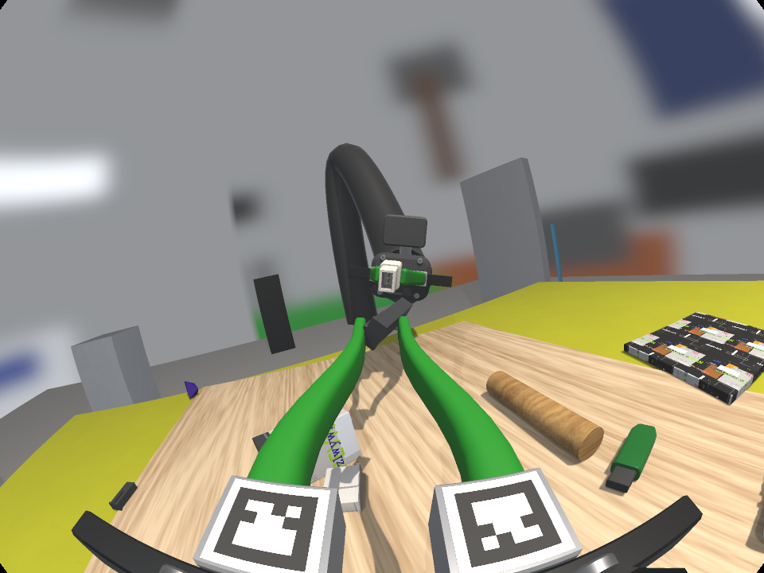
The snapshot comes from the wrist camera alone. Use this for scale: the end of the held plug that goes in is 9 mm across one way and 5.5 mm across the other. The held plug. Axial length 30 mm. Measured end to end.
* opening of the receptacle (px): (386, 281)
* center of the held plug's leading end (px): (402, 309)
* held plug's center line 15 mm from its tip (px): (389, 320)
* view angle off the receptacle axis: 13 degrees
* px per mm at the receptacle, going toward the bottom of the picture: 1.9
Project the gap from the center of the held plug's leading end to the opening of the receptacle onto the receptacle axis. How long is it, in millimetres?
Can't tell exactly when looking along the axis: roughly 20 to 36 mm. A look from the side would help.
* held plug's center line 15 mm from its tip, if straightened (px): (400, 320)
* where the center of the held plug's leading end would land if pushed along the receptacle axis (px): (406, 291)
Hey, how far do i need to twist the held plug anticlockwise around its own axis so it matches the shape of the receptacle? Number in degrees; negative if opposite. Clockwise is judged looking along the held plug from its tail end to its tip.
+25
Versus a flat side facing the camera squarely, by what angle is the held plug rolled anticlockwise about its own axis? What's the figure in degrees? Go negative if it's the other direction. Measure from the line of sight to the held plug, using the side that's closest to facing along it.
+17
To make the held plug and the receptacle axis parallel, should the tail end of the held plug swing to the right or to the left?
right
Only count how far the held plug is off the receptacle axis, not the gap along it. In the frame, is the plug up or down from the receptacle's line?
It's down from the line in the frame.
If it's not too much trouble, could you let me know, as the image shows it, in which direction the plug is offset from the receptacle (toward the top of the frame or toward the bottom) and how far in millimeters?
Toward the bottom of the frame, 5.4 mm
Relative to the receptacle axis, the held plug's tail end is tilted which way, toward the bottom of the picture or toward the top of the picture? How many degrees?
1 degree down
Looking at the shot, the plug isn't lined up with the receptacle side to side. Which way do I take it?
Left
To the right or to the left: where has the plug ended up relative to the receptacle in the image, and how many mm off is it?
To the right, 10.4 mm
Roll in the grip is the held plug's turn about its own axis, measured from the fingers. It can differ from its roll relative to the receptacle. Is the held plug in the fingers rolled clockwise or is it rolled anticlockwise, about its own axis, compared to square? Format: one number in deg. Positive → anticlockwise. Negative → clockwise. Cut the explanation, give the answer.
-30
